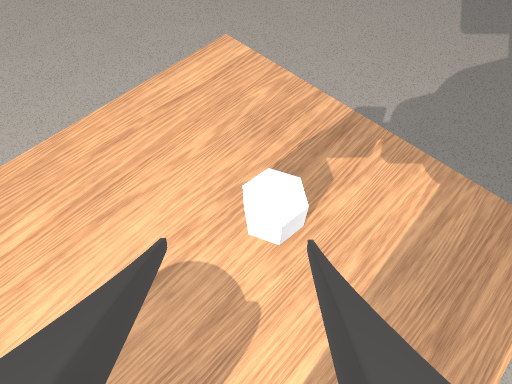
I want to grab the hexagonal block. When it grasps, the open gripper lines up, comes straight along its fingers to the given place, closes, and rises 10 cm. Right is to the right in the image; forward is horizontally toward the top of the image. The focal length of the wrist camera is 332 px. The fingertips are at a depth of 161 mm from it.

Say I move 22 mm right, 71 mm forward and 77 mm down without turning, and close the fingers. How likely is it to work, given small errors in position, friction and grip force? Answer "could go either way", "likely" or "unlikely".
likely
